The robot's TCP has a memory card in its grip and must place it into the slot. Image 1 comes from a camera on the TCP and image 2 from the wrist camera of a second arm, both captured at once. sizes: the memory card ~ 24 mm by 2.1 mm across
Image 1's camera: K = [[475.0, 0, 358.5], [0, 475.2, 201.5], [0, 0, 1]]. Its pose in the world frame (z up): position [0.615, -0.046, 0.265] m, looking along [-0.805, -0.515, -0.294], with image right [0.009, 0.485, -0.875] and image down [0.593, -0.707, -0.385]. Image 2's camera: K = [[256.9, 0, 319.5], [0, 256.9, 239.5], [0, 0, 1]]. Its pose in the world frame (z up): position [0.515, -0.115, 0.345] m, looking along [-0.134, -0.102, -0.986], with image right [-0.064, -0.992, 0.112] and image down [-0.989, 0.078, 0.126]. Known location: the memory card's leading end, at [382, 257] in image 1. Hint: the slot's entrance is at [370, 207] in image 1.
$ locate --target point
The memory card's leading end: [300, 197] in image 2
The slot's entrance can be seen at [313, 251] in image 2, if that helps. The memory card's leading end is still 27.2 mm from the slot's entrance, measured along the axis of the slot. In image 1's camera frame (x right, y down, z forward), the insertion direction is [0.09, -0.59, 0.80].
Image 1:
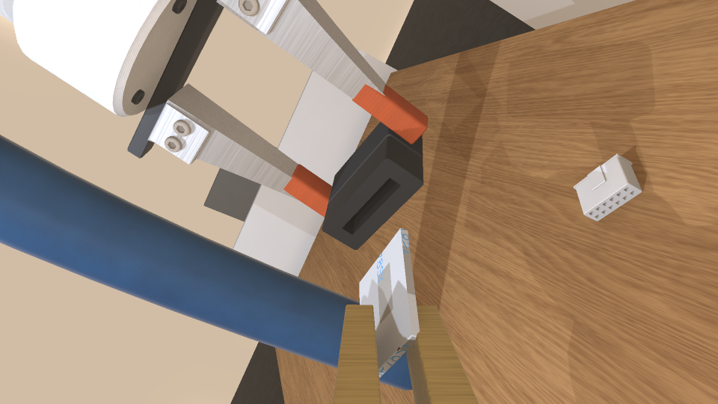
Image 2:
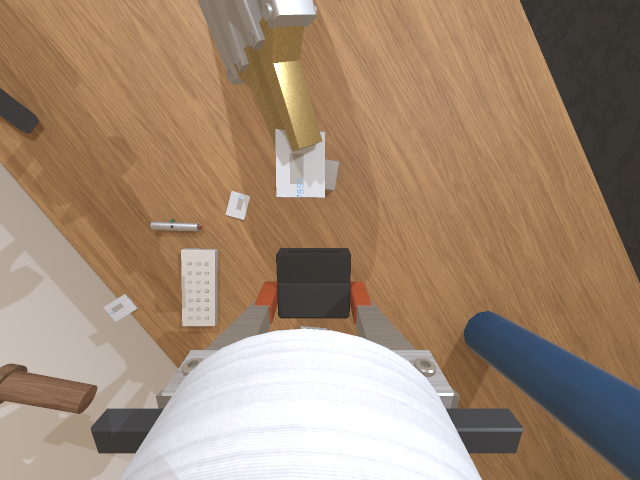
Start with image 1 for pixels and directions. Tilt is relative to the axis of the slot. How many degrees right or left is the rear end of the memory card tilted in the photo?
6° right.
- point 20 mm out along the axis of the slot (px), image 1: [365, 249]

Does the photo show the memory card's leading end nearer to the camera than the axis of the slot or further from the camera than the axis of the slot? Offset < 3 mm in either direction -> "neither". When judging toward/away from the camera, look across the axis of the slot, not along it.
nearer
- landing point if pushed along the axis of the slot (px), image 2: [301, 250]

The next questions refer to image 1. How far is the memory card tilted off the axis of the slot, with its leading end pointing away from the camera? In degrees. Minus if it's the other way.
-4

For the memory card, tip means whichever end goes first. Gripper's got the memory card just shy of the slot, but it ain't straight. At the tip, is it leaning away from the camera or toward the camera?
Toward
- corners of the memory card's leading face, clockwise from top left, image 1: [400, 227], [407, 229], [365, 284], [359, 282]
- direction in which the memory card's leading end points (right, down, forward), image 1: [-0.01, -0.65, 0.76]
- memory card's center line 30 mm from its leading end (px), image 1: [388, 356]

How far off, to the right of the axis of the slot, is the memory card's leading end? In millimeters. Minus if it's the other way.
5.0

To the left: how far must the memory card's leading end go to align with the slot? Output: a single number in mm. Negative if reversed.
5.0

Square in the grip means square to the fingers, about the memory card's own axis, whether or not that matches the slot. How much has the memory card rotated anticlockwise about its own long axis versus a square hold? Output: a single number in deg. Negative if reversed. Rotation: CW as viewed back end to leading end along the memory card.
-25
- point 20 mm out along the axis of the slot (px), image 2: [313, 212]
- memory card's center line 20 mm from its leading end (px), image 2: [300, 156]
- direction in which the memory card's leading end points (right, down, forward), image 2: [0.00, 1.00, 0.09]

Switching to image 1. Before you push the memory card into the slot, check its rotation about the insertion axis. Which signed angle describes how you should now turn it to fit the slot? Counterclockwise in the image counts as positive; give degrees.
-9°

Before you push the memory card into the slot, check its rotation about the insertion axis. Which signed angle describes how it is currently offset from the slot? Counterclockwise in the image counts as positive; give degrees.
+9°
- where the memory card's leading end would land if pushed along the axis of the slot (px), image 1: [386, 198]

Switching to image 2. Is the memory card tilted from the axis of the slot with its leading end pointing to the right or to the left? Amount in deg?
0 deg
